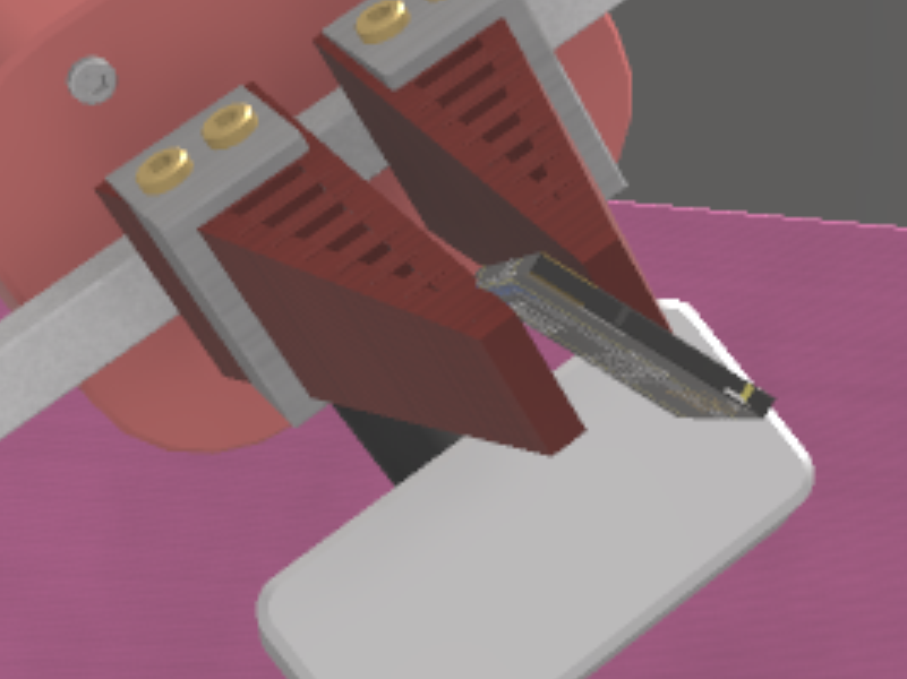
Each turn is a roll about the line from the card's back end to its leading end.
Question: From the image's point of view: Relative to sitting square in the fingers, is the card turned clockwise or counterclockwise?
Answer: counterclockwise
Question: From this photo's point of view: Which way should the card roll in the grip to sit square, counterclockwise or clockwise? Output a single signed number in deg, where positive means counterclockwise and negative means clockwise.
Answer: -22
